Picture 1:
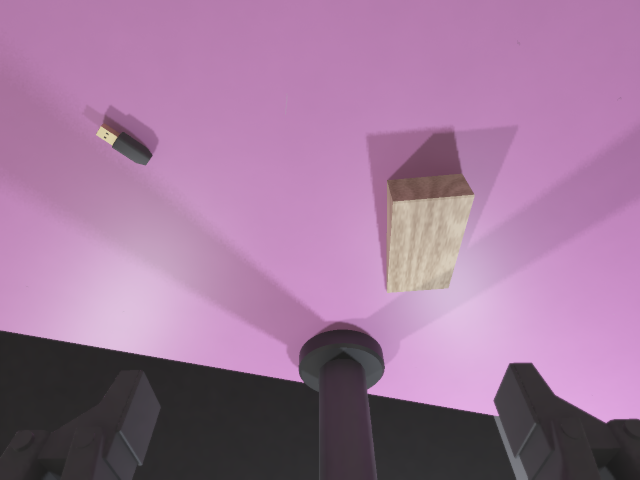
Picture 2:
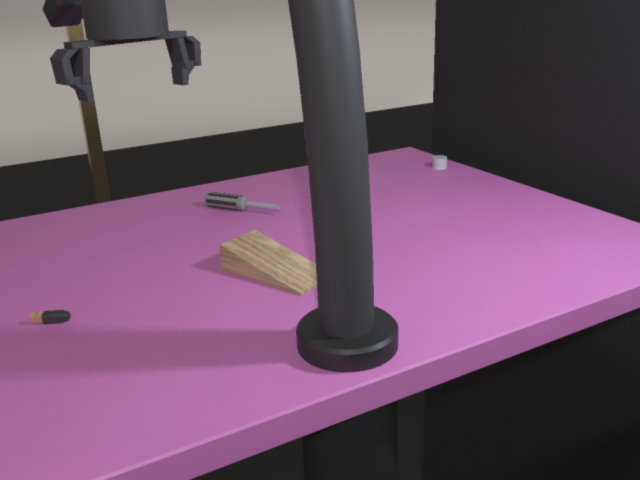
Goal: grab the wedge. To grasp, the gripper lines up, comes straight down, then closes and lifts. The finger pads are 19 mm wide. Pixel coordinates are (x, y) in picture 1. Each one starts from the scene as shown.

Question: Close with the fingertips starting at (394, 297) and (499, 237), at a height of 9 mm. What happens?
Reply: It slips out of the fingers as they lift.

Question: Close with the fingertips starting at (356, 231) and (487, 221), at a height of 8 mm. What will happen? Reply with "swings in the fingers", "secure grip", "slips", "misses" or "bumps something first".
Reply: secure grip

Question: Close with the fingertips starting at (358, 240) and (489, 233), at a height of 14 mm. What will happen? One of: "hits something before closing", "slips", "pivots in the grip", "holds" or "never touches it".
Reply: holds

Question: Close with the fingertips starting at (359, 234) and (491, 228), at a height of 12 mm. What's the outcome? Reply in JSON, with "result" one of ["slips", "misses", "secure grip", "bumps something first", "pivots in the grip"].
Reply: {"result": "secure grip"}

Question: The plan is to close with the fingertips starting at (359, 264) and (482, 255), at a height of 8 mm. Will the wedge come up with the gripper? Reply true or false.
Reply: true

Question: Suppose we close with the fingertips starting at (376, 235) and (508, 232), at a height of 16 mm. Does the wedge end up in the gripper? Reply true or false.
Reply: true

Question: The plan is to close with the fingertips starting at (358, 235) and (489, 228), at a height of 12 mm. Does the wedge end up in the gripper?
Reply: Yes.
